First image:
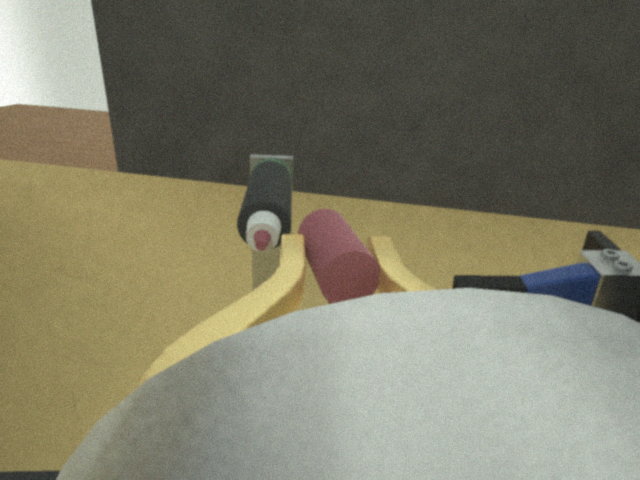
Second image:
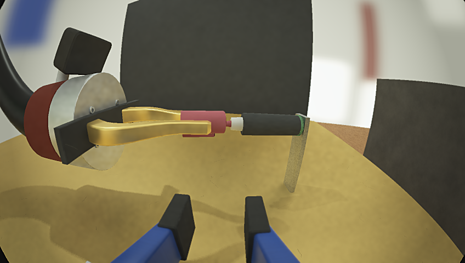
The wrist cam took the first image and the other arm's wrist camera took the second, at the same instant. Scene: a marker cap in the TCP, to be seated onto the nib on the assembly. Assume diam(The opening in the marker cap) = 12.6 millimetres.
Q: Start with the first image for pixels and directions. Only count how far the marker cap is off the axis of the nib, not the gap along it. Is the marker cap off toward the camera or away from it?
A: toward
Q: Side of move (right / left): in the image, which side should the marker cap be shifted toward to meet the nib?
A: Left
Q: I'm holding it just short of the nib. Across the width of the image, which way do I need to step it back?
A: To the left.
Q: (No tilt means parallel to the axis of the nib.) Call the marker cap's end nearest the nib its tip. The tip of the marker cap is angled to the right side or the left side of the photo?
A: It is angled to the left side.
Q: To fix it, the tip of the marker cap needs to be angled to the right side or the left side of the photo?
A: It needs to be angled to the right side.
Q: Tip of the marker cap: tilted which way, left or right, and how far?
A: 10° to the left
